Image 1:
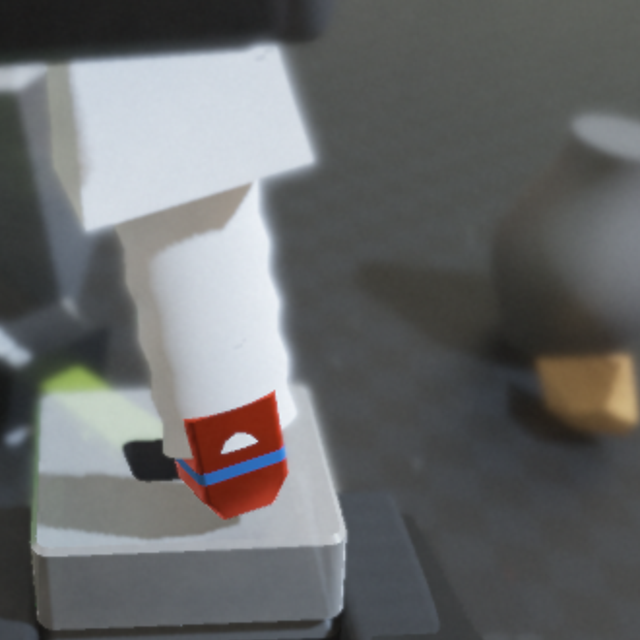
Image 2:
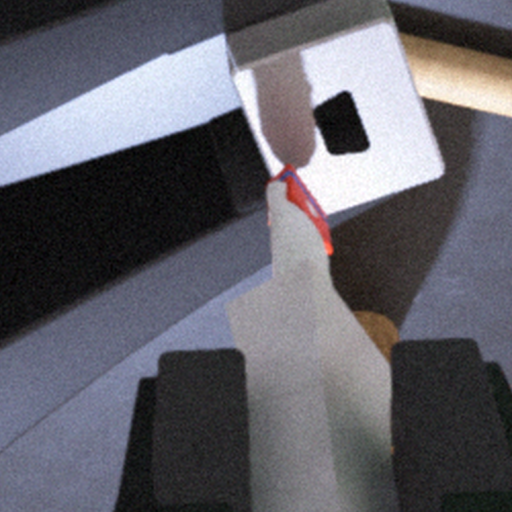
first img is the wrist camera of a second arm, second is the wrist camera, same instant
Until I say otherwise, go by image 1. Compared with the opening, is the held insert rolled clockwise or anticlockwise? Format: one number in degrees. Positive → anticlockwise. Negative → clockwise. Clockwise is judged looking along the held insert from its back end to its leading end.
13
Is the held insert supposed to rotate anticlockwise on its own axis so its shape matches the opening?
no
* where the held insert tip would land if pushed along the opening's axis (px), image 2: (290, 174)
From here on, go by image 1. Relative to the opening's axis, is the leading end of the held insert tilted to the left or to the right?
right
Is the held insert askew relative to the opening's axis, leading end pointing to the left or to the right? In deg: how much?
right, 9°
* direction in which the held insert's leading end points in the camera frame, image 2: [0.01, -0.34, 0.94]
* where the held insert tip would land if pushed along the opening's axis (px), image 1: (243, 522)
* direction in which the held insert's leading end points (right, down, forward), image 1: [0.20, 0.87, 0.45]
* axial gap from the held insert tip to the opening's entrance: 1.9 mm
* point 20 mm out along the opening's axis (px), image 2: (376, 260)
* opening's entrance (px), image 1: (179, 458)
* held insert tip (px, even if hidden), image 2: (292, 186)
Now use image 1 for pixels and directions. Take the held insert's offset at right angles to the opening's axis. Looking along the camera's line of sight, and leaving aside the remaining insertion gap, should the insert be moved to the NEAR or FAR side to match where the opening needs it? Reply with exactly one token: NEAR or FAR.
FAR
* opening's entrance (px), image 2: (340, 126)
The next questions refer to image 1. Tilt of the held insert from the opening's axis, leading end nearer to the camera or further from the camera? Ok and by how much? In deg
further, 2°
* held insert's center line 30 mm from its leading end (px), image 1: (161, 79)
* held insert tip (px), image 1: (243, 500)
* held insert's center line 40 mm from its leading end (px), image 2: (323, 466)
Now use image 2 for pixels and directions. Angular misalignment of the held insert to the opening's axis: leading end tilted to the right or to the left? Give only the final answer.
right
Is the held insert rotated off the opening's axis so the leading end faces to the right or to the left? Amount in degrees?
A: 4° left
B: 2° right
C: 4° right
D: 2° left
B
